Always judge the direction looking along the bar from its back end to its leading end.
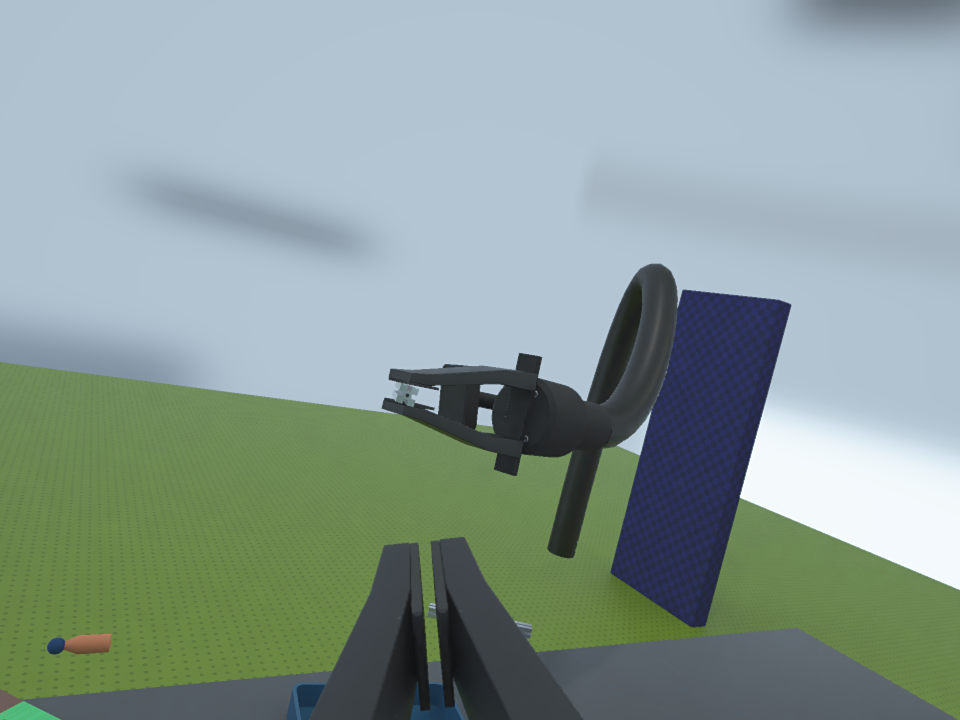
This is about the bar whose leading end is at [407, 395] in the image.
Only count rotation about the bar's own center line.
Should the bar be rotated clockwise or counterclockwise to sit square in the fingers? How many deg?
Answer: Clockwise, 6 deg
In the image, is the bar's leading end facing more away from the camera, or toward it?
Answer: Toward
